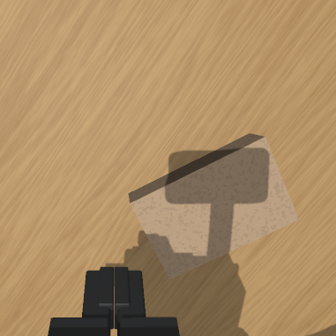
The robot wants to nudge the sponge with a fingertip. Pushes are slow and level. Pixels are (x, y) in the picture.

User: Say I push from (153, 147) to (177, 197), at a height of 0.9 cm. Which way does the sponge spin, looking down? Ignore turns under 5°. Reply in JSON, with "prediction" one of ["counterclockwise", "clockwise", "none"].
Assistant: {"prediction": "counterclockwise"}

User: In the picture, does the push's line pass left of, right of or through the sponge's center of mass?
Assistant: Left of it

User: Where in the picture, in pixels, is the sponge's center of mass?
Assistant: (209, 206)
